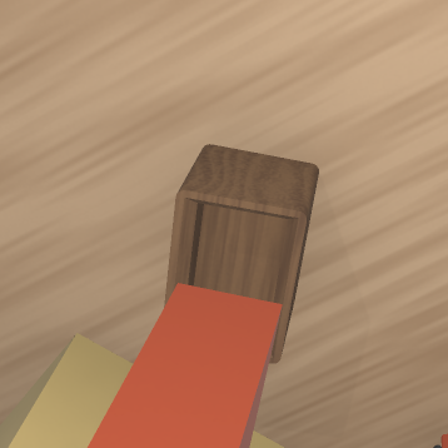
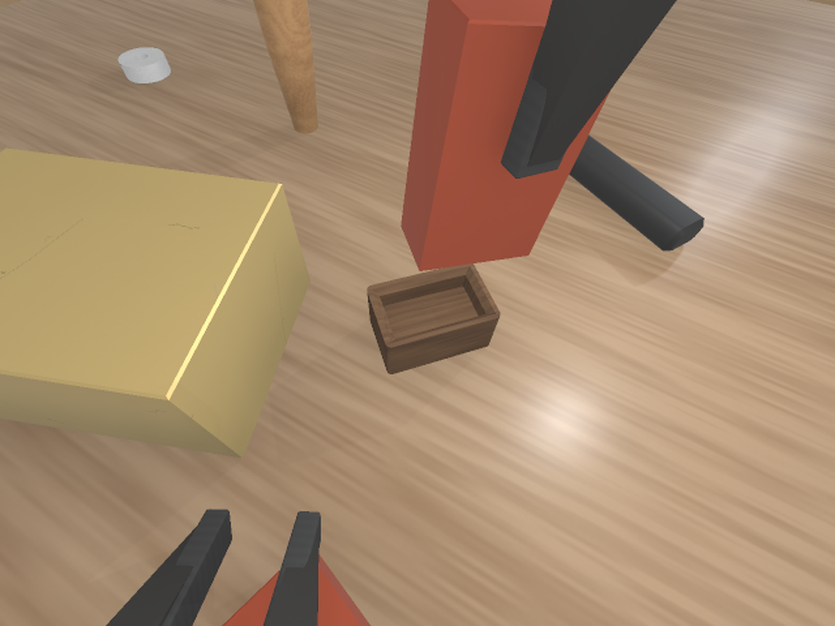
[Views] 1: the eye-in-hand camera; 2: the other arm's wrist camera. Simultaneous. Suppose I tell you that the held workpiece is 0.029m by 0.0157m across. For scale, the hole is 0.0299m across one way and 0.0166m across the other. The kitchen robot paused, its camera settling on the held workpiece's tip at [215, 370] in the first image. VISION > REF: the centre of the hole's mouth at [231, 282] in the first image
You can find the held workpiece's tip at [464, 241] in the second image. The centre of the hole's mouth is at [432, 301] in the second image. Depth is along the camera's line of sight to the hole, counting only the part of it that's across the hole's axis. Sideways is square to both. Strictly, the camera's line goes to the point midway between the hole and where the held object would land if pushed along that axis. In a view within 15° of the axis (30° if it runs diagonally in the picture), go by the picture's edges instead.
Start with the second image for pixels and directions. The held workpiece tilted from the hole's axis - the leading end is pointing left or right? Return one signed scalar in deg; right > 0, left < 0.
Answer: -4
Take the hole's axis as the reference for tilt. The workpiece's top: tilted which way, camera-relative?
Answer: Away from the camera.
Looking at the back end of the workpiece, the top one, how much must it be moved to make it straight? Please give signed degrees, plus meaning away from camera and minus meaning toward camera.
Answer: -3°
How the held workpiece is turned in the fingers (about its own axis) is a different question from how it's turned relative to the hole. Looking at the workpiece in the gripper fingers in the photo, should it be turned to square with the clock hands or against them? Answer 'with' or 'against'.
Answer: against
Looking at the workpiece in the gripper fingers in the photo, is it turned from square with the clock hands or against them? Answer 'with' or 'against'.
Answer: with
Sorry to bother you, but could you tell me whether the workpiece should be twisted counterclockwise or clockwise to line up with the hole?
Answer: Counterclockwise
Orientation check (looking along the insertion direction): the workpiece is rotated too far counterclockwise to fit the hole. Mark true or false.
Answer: False
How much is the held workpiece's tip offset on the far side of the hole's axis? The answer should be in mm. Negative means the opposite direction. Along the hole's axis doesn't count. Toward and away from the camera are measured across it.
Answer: 0
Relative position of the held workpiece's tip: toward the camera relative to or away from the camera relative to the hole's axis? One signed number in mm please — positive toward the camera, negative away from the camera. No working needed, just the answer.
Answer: 0
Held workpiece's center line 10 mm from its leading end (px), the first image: [197, 415]
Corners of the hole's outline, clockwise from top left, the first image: [194, 208], [286, 225], [264, 349], [179, 335]
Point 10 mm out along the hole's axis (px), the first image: [218, 316]
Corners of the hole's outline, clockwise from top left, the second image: [379, 292], [466, 270], [487, 310], [395, 335]
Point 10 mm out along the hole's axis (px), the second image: [435, 281]
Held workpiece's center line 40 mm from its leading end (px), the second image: [516, 69]
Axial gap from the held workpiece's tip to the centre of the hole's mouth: 28 mm
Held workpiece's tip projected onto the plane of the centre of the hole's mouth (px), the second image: [451, 305]
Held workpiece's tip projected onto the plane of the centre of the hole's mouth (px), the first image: [251, 263]
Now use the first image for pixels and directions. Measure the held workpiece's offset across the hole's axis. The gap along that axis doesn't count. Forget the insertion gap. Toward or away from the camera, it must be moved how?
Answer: Away from the camera
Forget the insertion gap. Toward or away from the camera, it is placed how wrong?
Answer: Too much toward the camera
